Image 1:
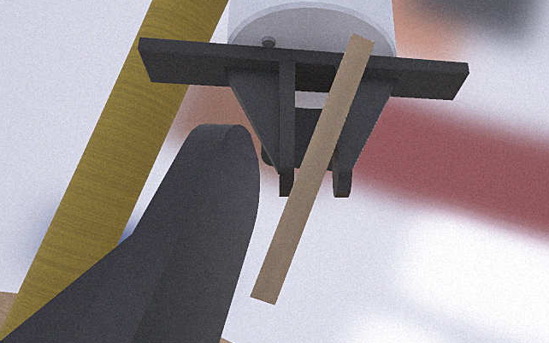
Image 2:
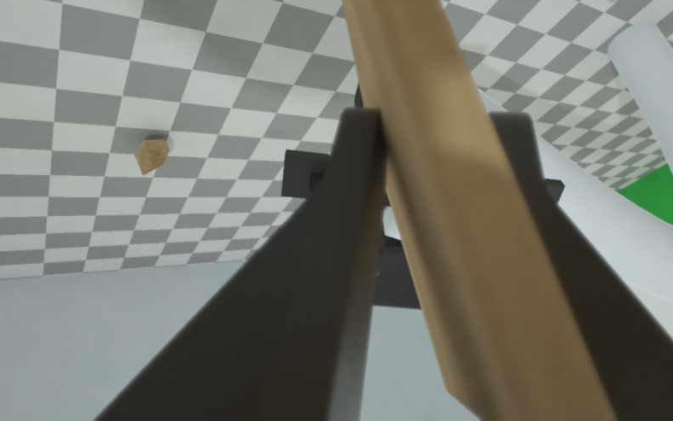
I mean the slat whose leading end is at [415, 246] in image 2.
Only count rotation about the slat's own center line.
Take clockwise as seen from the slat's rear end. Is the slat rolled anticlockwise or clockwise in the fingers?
anticlockwise
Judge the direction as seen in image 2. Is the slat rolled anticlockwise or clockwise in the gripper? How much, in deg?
20 deg anticlockwise
